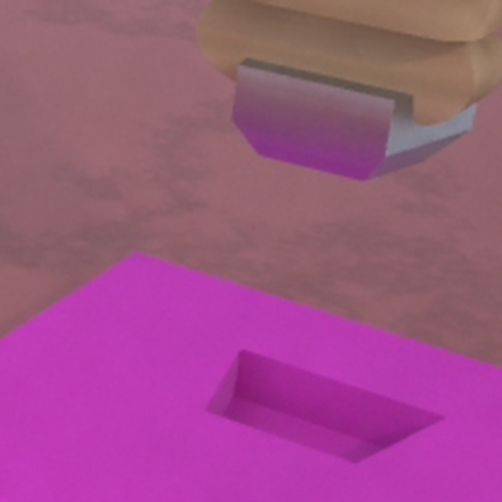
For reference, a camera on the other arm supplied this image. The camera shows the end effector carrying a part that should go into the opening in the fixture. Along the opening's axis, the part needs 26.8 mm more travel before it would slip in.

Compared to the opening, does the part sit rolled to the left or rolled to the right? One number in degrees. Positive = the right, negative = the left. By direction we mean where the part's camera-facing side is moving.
0
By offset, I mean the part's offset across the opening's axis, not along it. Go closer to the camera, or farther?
Closer.
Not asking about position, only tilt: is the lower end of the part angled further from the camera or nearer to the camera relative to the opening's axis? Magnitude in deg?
nearer, 3°
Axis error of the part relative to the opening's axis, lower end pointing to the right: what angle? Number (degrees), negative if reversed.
+1
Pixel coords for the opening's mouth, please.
(310, 408)
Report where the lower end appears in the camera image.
(331, 156)
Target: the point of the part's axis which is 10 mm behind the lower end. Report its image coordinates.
(347, 56)
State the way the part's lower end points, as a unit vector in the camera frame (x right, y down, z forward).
[-0.05, 0.85, 0.52]
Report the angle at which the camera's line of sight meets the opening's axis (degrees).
63°
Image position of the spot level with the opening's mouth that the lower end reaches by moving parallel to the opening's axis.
(288, 393)
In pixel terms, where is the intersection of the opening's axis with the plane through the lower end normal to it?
(355, 169)
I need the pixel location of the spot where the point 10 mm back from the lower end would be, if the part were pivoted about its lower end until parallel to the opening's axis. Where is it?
(348, 58)
